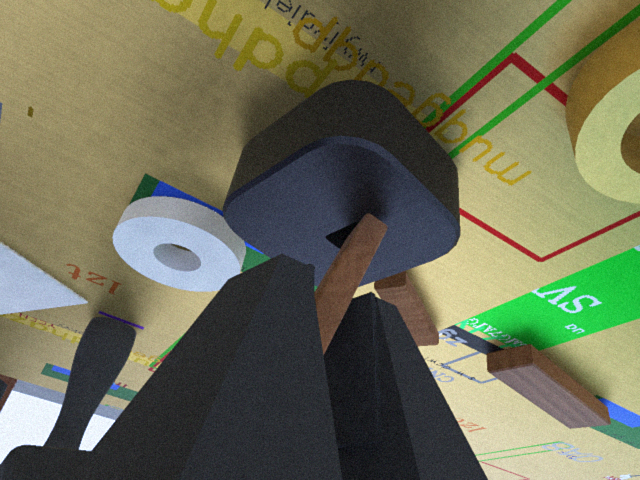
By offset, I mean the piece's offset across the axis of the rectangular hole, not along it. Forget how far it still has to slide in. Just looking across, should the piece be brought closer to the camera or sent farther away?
farther away
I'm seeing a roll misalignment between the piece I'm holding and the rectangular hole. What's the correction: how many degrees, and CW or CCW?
23° CW
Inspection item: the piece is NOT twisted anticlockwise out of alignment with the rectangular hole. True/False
False
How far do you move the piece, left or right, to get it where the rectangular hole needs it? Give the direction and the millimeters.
3.6 mm left
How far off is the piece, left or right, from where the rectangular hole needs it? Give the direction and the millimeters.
3.6 mm right
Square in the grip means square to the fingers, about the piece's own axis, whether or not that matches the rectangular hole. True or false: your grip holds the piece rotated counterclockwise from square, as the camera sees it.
True
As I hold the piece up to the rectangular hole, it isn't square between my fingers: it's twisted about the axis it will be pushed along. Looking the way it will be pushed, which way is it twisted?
Counterclockwise
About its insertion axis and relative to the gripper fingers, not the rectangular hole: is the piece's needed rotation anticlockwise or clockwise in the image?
clockwise
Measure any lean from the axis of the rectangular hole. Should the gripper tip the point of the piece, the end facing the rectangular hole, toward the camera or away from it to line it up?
Toward the camera
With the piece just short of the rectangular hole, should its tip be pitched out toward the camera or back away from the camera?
Out toward the camera
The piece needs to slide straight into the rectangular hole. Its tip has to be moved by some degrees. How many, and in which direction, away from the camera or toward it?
14 degrees, toward the camera.
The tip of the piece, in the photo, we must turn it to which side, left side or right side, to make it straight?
left
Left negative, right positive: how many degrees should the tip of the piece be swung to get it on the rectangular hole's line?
-15°
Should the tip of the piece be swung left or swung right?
It should be swung left.
